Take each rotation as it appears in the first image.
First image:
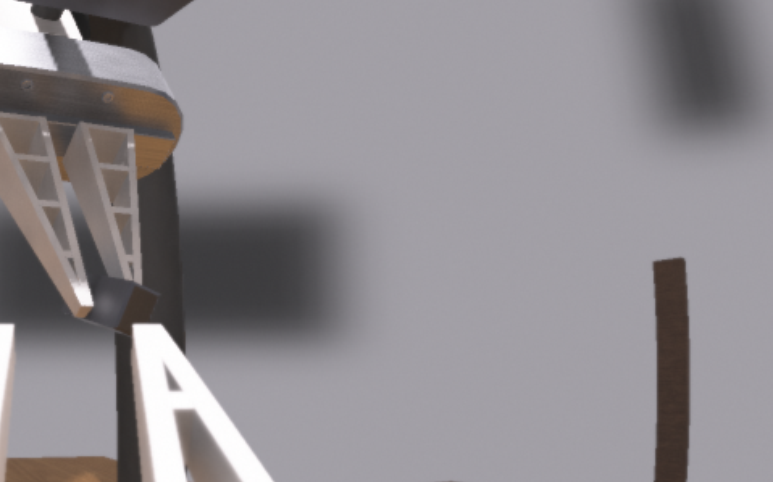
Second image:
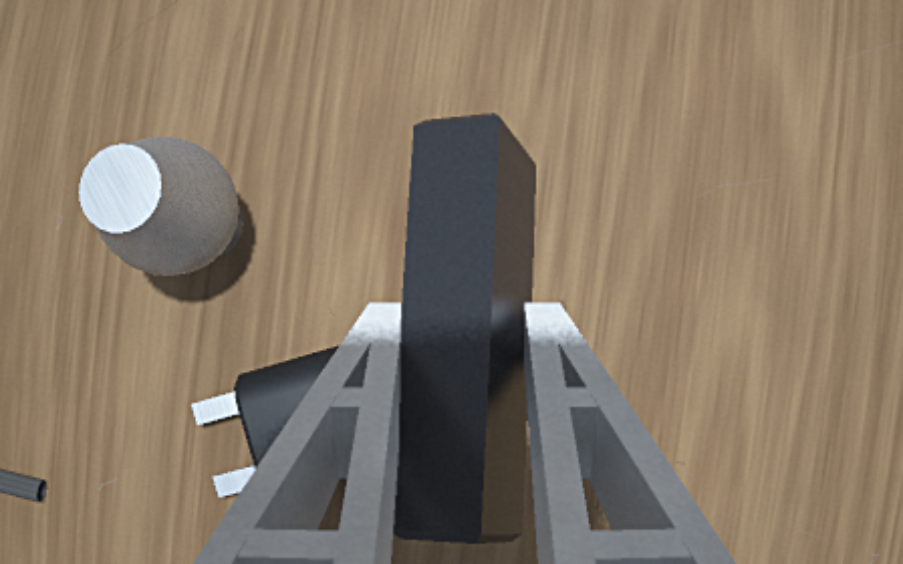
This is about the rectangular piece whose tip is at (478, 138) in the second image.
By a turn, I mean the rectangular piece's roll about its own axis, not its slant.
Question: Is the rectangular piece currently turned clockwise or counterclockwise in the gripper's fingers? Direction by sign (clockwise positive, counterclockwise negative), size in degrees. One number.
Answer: 20
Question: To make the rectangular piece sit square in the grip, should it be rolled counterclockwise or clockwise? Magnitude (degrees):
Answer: counterclockwise, 20°
